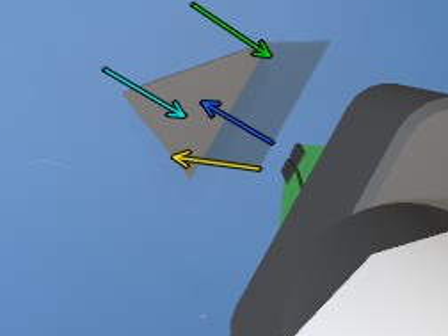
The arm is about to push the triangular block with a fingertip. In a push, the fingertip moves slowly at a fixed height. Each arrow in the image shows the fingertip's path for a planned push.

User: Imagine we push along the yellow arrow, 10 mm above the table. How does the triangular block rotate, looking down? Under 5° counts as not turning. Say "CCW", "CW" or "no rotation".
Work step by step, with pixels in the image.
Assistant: The push goes from [259, 168] to [173, 157].
In the image, it goes mostly left.
The center of mass is at [195, 100].
The push's line passes below the center of mass.
Pushing left, below the center of mass, turns it clockwise.
Answer: CW
